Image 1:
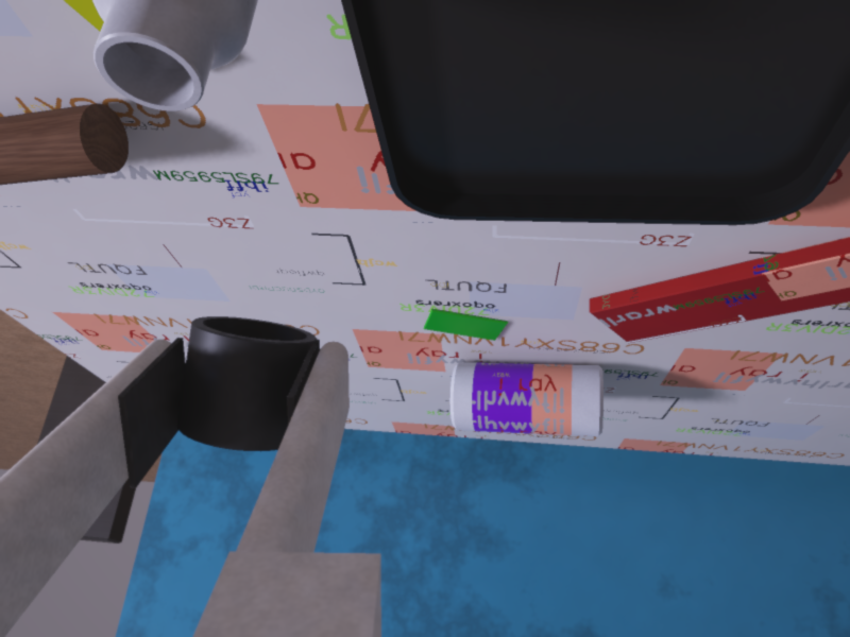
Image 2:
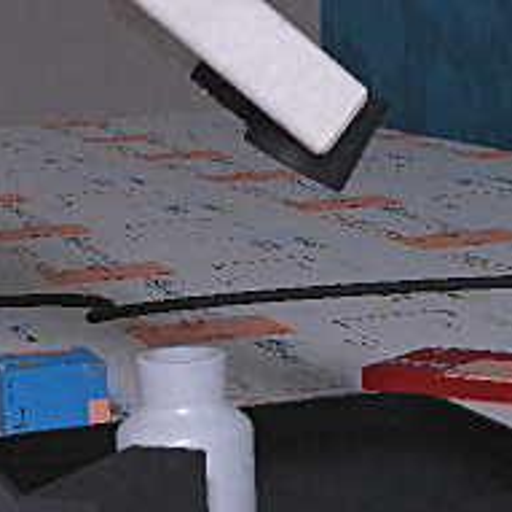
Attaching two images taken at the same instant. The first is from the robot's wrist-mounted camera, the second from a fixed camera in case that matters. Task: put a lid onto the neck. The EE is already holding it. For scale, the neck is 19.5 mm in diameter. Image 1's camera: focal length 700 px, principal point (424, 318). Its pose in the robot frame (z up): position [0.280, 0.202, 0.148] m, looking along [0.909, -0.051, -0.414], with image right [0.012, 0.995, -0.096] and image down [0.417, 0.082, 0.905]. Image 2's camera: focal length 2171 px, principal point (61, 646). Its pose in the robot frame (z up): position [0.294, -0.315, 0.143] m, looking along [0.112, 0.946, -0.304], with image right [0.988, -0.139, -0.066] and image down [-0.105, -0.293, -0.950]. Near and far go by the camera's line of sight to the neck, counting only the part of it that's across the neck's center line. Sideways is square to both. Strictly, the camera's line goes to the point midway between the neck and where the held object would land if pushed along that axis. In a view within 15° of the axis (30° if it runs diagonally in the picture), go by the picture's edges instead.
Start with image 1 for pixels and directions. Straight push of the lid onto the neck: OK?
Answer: Not yet. Tilt the lid's rear end 7° to the left and 31° nearer to the camera, pivoting on its leading end. Shift the lid 0.0307 m to the left and 0.0198 m nearer to the camera. Then push it straight on.
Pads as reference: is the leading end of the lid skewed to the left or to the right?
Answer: Right
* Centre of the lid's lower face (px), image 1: (255, 328)
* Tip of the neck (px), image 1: (149, 75)
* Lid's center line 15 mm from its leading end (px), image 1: (245, 400)
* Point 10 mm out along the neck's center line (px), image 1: (134, 118)
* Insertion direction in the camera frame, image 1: [0.10, -0.91, 0.41]
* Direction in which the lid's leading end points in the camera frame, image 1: [0.18, -0.98, -0.12]
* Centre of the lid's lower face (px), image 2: (292, 165)
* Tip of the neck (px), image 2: (180, 354)
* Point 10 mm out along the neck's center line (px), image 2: (178, 307)
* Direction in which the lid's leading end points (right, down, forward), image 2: [-0.46, 0.83, 0.30]
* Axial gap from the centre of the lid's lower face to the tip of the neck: 0.0358 m
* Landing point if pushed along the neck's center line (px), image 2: (297, 327)
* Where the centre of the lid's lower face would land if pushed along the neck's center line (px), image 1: (287, 182)
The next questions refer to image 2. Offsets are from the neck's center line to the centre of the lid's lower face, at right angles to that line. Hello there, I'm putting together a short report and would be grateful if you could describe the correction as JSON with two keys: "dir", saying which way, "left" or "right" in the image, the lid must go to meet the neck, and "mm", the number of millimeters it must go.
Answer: {"dir": "left", "mm": 25.8}
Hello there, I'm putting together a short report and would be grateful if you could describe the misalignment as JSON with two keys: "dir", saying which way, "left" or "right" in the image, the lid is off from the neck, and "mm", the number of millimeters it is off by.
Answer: {"dir": "right", "mm": 25.8}
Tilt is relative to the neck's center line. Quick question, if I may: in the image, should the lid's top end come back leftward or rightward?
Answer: It should come back 31° leftward.
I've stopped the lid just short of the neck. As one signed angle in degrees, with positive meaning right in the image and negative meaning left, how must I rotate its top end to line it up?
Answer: -31°
